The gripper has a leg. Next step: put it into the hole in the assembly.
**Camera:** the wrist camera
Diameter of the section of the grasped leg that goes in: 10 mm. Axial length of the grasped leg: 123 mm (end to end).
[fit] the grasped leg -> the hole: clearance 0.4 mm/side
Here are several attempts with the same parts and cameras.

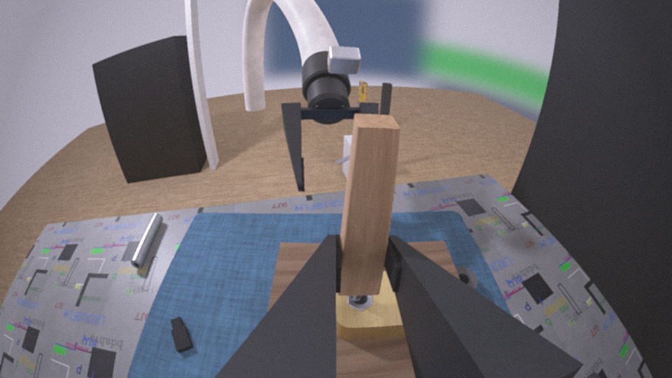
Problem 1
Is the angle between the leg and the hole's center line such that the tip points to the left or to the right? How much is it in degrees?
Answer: 0.0 deg
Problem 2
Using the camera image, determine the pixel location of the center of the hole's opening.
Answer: (360, 298)
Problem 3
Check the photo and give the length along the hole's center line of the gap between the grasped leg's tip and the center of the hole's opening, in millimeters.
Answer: 2.6

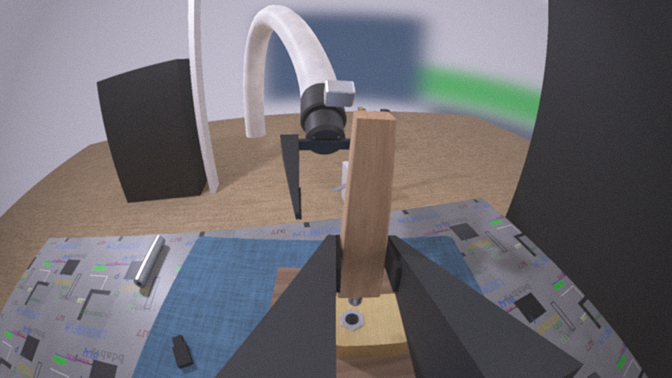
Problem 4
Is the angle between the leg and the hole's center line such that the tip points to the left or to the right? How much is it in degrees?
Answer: 0.1 deg left
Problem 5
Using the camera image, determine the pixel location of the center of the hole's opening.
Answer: (352, 319)
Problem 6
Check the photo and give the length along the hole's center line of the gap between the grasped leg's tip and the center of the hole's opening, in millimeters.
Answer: 24.7
